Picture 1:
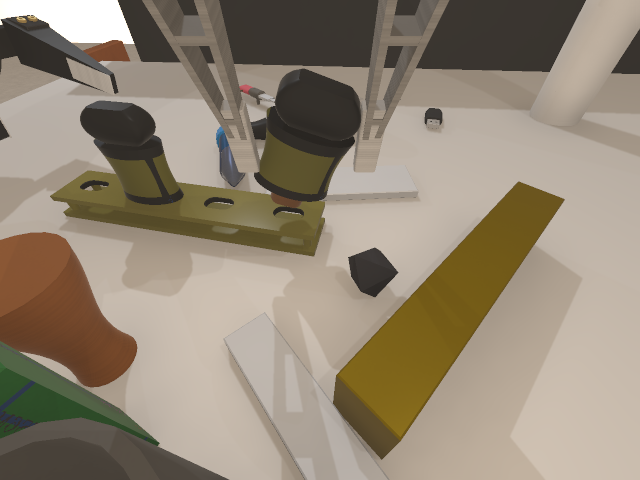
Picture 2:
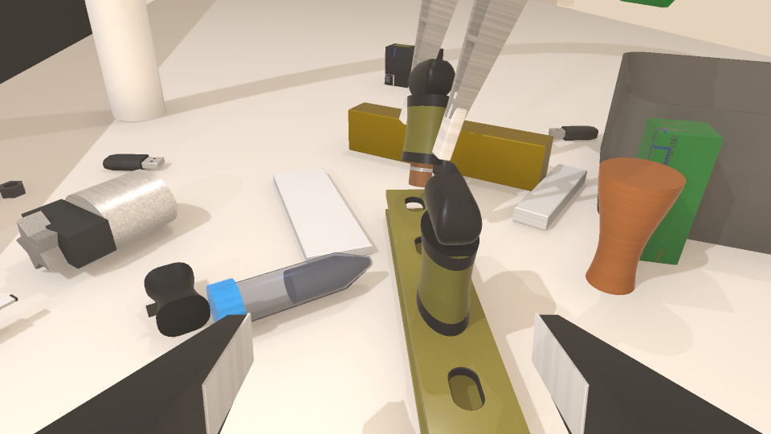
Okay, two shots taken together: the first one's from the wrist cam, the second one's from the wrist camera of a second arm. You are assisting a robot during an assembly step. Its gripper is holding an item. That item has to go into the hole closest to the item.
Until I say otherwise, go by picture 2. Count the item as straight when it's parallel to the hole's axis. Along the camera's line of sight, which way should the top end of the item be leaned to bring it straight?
Toward the camera

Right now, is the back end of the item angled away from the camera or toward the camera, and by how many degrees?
Away from the camera, 22 degrees

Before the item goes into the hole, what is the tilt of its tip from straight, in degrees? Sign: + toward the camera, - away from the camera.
+22°

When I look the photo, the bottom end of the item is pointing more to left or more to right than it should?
left

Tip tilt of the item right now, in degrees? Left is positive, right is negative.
+3°

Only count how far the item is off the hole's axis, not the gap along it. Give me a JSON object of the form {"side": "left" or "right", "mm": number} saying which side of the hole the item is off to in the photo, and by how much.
{"side": "right", "mm": 2}

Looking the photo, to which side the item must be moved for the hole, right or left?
Left
